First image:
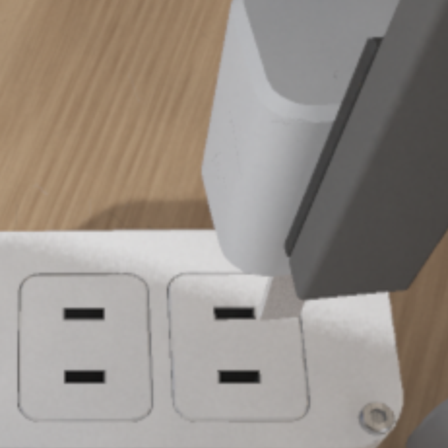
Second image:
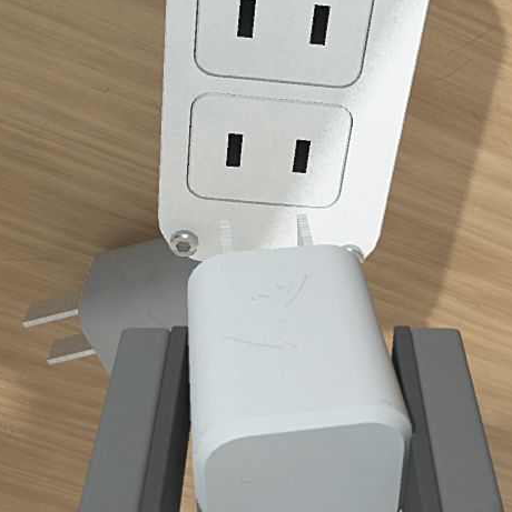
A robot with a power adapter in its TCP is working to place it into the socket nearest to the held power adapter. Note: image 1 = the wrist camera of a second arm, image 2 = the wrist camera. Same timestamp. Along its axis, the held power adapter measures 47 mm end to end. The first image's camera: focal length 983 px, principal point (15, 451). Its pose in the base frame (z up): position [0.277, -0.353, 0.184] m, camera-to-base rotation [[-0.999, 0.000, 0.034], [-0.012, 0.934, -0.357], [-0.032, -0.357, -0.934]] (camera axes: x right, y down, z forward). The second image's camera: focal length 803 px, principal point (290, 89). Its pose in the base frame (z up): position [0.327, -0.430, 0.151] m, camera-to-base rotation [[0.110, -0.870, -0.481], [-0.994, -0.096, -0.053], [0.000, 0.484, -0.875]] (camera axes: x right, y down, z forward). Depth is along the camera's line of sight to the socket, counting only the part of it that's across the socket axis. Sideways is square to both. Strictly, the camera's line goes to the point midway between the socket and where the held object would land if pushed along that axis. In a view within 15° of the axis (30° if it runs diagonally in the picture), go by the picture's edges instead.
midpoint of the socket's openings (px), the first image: (236, 344)
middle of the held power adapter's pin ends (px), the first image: (269, 284)
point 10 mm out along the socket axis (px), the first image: (247, 317)
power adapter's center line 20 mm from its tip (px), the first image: (296, 195)
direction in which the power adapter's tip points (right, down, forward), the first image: [0.04, 0.48, 0.88]
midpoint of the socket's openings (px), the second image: (267, 153)
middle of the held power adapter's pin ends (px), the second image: (263, 230)
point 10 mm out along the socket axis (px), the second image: (266, 184)
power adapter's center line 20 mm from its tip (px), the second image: (277, 318)
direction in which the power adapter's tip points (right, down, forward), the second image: [-0.13, -0.49, 0.86]
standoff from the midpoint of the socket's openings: 21 mm
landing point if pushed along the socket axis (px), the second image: (266, 159)
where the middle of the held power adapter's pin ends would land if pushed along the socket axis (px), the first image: (244, 344)
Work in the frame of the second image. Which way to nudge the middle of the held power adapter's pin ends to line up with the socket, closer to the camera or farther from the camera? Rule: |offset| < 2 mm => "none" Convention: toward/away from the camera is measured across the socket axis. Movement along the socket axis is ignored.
none
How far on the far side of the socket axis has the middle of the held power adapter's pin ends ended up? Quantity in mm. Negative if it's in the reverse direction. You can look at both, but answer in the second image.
+1
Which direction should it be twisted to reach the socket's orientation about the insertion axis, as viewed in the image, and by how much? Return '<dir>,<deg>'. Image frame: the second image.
clockwise,6
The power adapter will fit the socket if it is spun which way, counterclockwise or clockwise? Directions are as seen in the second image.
clockwise
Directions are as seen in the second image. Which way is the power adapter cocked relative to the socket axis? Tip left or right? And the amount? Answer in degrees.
8° left
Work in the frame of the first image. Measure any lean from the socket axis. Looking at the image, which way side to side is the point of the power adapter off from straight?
Right
